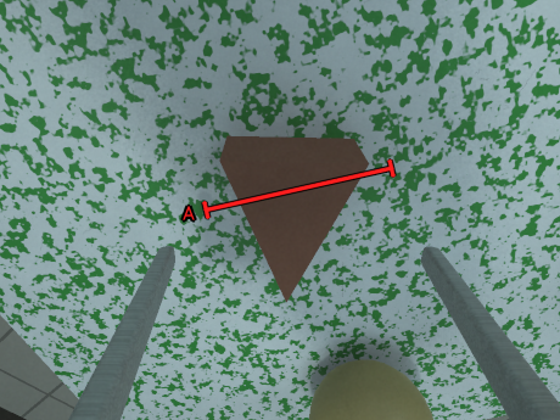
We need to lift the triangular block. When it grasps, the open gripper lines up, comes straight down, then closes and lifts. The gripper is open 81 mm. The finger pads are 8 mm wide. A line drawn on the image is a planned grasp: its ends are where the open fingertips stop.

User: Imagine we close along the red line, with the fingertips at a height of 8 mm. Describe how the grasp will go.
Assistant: It's held firmly, and lifts cleanly.
